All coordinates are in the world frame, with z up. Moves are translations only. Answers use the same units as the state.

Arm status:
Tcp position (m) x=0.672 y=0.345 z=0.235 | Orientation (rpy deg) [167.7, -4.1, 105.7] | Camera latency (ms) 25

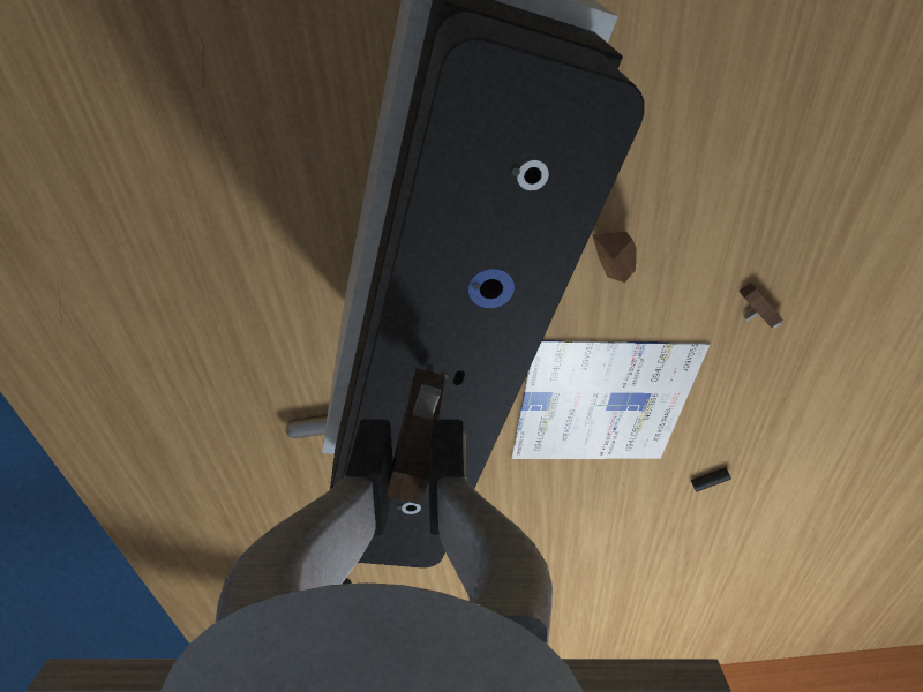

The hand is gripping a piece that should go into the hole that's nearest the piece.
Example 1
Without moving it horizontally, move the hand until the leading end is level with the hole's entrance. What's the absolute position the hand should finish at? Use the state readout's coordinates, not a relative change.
x=0.672 y=0.345 z=0.233
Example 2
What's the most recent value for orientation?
[167.7, -4.1, 105.7]
